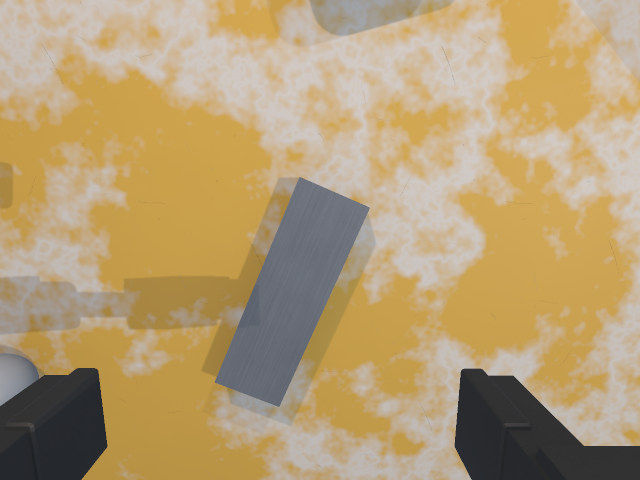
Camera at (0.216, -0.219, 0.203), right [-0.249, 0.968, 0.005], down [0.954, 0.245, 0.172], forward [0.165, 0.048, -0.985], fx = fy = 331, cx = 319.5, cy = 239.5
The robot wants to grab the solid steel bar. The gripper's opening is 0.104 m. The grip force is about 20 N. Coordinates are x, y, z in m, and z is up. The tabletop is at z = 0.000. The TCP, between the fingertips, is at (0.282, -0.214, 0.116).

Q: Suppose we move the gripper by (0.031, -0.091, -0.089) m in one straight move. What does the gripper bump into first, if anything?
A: Nothing

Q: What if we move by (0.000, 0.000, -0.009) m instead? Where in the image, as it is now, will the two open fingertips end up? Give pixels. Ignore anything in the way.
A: (121, 390) and (445, 390)

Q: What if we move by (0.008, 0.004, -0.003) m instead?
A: (119, 428) and (456, 428)
